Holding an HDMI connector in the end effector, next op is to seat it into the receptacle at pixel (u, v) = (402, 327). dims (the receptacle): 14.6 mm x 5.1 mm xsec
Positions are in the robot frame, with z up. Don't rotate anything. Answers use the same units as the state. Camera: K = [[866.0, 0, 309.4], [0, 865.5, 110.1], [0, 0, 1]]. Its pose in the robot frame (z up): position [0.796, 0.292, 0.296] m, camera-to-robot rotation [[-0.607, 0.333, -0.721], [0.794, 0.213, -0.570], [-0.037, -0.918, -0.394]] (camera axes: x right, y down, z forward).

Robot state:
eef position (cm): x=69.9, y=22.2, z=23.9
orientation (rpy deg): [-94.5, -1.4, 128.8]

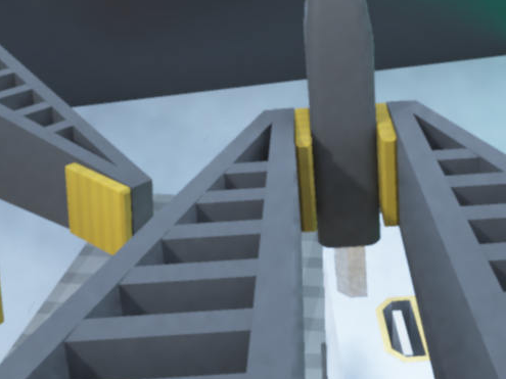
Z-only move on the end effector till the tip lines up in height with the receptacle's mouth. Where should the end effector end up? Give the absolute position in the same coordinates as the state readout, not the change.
x=69.9, y=22.2, z=22.9
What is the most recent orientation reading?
[-94.5, -1.4, 128.8]
